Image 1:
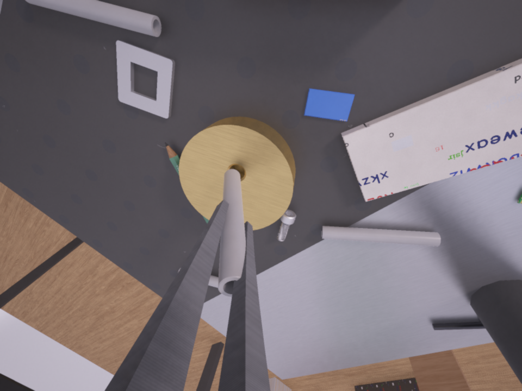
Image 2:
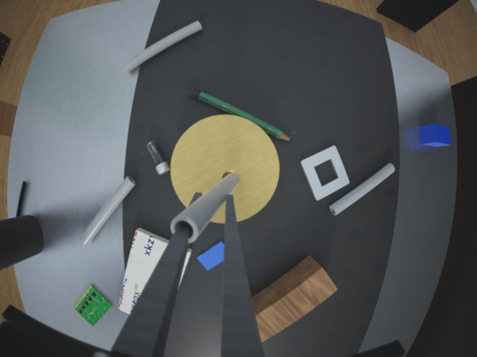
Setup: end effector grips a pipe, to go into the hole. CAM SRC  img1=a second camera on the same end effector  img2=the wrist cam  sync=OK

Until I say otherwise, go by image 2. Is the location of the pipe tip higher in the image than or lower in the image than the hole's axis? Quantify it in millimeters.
0.6 mm lower
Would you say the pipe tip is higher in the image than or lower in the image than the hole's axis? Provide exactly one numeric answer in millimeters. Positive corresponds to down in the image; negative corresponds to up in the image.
0.6
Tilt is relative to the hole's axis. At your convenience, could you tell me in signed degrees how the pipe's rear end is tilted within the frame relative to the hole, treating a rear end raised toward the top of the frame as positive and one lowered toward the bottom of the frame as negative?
-11°
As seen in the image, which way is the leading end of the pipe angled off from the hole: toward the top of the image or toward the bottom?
top
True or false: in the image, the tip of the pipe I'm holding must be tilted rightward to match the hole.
False
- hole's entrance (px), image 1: x=236, y=172
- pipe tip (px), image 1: x=232, y=176
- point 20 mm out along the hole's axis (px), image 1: x=229, y=183
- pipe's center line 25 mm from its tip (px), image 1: x=232, y=190
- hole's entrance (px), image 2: x=230, y=179
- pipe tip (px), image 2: x=232, y=180
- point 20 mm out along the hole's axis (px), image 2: x=231, y=179
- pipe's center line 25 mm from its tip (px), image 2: x=226, y=186
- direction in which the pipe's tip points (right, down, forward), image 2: [0.17, -0.20, 0.96]
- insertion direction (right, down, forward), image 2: [-0.06, 0.00, 1.00]
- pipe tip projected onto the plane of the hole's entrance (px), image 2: x=232, y=180
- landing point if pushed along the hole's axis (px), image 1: x=235, y=171
